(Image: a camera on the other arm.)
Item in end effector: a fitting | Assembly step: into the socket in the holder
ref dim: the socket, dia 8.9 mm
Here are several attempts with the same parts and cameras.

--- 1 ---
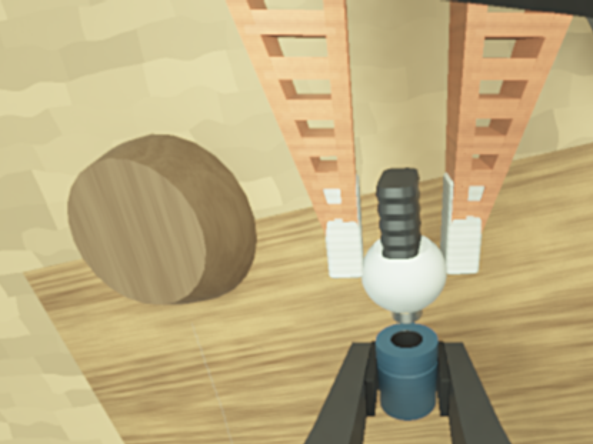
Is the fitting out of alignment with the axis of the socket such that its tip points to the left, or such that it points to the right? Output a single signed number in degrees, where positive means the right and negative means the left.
2

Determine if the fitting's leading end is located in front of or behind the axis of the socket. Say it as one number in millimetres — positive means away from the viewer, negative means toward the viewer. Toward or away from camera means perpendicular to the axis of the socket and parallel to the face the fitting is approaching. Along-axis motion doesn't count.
-1.6
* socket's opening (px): (406, 339)

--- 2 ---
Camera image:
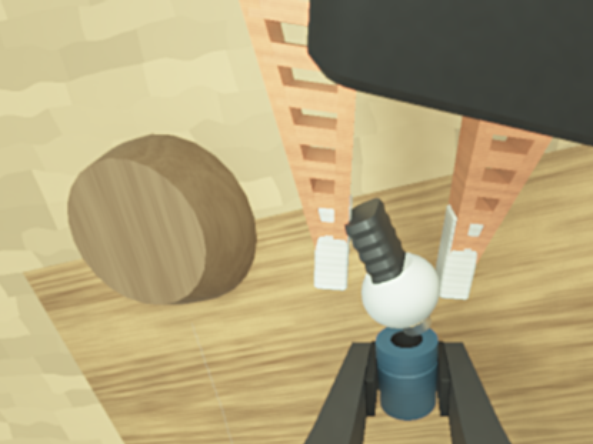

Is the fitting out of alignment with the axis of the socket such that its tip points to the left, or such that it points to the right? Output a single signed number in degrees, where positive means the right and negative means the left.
22

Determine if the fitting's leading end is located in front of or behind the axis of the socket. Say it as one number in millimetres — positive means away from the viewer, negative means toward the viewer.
3.1
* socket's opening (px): (406, 339)

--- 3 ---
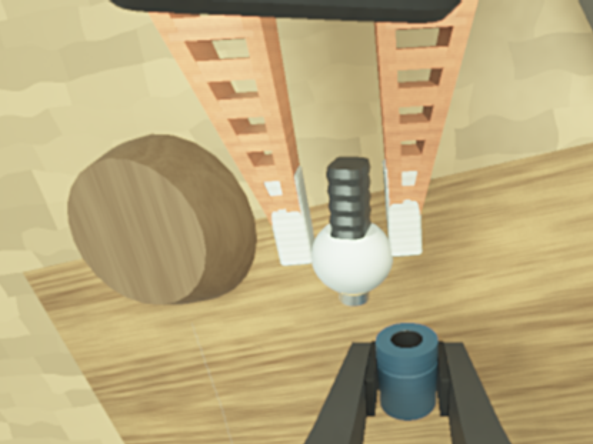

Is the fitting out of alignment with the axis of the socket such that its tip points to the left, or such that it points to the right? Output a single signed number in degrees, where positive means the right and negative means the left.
-3

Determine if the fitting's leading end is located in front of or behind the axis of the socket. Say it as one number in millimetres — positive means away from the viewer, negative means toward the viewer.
6.9
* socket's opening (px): (406, 339)

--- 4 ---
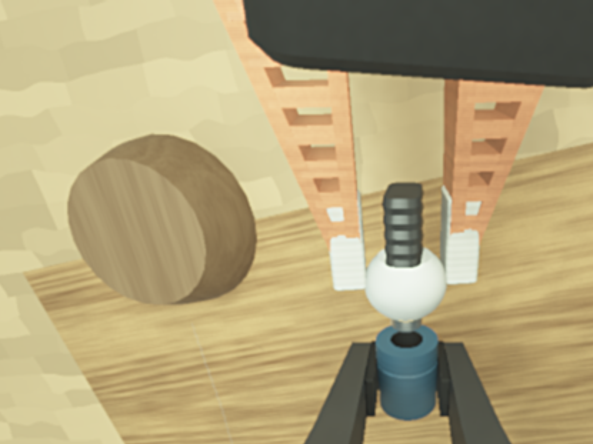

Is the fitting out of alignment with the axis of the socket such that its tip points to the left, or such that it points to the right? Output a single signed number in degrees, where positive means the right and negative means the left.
0

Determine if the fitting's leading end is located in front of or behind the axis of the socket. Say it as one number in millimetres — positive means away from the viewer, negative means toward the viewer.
0.0
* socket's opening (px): (406, 339)

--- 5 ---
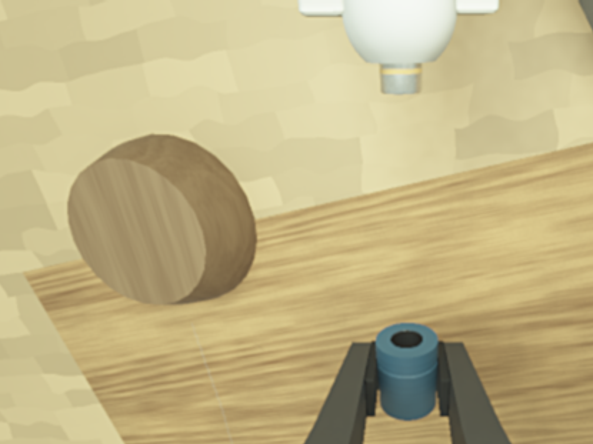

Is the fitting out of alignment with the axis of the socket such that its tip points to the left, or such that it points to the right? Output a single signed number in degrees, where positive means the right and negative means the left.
0

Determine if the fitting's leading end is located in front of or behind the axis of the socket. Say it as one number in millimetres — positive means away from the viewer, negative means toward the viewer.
0.0
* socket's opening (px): (406, 339)

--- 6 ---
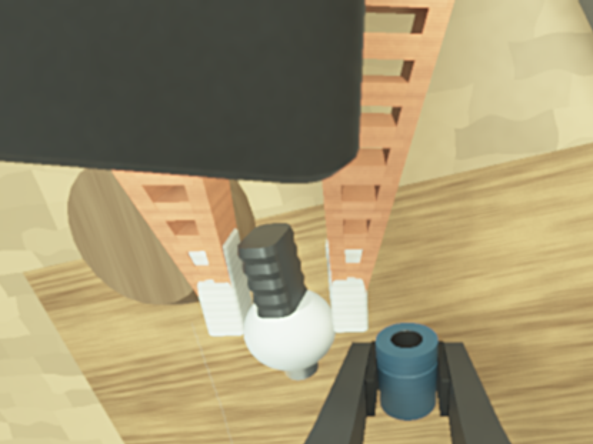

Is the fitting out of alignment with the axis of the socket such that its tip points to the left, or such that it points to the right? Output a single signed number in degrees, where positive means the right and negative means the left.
4

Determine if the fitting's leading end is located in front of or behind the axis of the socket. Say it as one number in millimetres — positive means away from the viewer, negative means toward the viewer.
-9.7
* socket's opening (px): (406, 339)

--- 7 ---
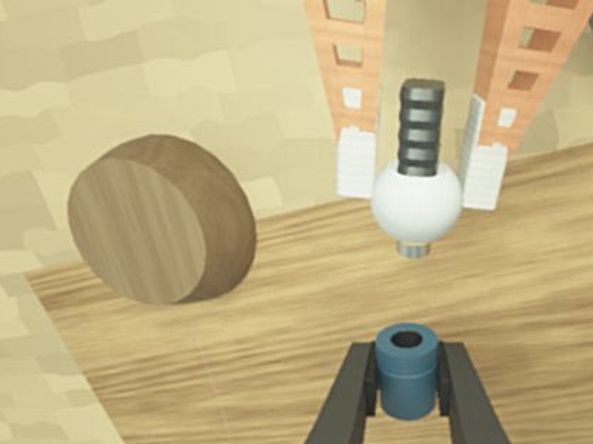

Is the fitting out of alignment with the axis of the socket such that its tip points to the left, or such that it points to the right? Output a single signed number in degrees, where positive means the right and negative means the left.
-4

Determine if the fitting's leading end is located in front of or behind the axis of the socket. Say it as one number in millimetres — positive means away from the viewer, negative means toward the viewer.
0.2
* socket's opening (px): (406, 339)

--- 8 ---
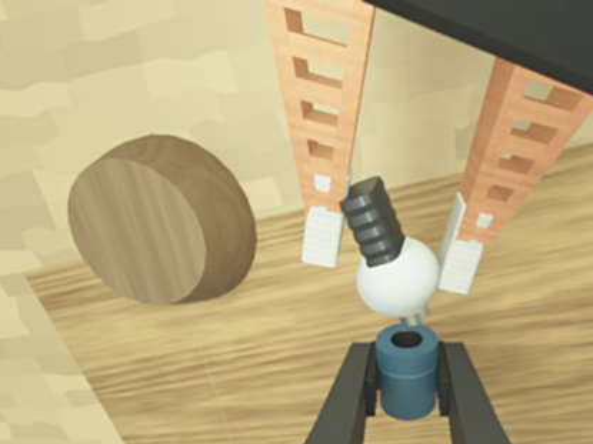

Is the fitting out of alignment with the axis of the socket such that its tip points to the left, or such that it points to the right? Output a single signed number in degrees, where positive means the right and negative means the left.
20

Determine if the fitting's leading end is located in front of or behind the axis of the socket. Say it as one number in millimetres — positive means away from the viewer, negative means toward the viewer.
-1.6
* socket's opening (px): (406, 339)
